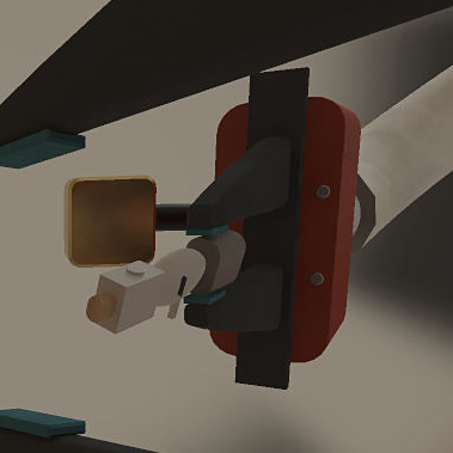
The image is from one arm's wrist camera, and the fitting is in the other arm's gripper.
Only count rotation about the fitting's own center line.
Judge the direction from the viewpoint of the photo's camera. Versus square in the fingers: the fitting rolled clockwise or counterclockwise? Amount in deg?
18.2° clockwise

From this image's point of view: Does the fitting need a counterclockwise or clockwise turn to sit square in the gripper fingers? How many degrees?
18.2° counterclockwise
